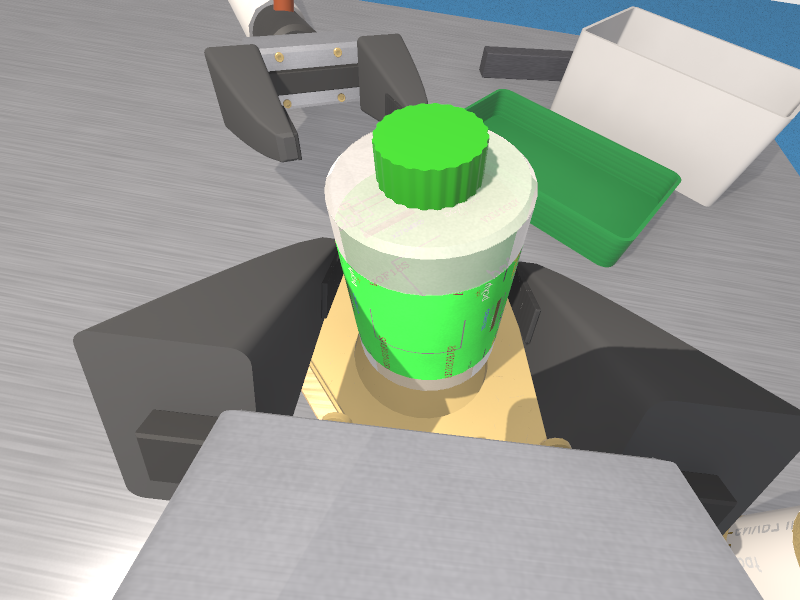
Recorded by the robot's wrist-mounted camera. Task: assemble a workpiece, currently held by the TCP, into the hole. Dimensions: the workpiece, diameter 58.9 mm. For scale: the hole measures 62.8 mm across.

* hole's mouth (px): x=421, y=352
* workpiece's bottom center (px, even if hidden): x=426, y=330
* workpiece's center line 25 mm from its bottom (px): x=427, y=297
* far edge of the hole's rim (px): x=435, y=300
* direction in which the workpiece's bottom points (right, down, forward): [0.05, 0.58, 0.81]
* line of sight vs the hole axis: 29 degrees
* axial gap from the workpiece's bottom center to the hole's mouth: 14.5 mm
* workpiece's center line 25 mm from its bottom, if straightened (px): x=435, y=297
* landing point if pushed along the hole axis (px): x=422, y=345
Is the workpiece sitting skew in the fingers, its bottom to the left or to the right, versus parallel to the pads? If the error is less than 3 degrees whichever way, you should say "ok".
right
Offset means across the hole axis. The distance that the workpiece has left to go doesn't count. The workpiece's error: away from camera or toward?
Away from the camera.
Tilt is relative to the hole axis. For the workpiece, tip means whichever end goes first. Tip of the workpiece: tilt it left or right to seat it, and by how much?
Left by 7°
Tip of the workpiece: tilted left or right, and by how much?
Right by 7°
